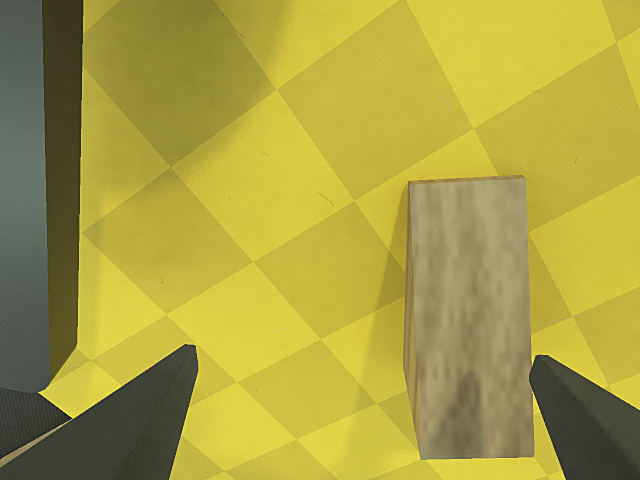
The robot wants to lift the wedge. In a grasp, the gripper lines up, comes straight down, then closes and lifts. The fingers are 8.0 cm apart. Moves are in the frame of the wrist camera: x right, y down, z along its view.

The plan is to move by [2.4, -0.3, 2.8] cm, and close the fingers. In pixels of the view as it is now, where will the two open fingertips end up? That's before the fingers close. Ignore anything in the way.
[302, 321] and [567, 329]

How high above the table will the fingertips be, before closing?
1.6 cm

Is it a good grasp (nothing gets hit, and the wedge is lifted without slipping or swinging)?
Yes.

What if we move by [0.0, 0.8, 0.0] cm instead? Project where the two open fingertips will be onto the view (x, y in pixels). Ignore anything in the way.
[197, 390] and [532, 400]
